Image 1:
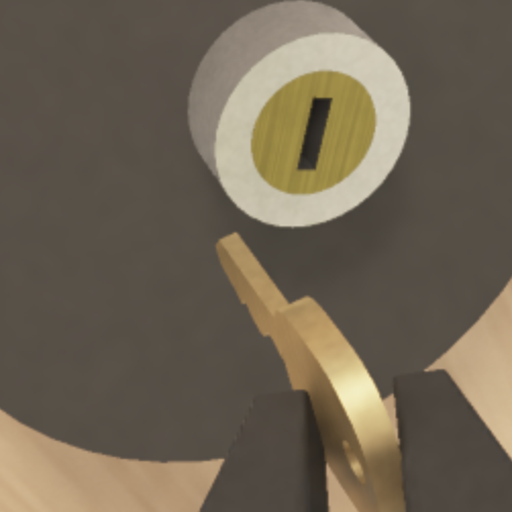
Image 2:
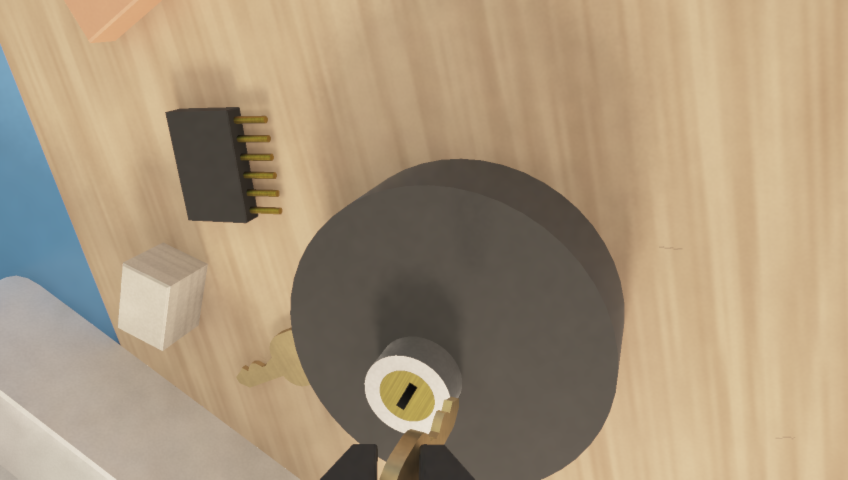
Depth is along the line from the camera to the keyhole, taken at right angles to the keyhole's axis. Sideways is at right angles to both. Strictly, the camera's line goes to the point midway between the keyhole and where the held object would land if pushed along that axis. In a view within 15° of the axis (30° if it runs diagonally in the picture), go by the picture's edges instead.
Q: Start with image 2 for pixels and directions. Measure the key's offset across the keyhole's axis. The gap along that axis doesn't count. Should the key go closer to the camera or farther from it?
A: Farther
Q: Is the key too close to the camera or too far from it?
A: Too close
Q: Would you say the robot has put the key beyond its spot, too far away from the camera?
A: No
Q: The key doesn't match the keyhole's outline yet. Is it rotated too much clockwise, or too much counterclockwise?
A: It's rotated too much counterclockwise.
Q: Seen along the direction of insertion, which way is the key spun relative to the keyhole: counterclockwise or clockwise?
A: It's spun counterclockwise.
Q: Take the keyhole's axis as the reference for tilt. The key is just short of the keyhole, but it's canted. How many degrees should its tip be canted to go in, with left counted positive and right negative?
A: +2°
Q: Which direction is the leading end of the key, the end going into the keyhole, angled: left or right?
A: right
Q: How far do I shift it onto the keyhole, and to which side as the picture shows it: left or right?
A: 10 mm to the left
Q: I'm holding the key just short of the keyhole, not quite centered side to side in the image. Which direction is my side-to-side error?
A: Rightward.
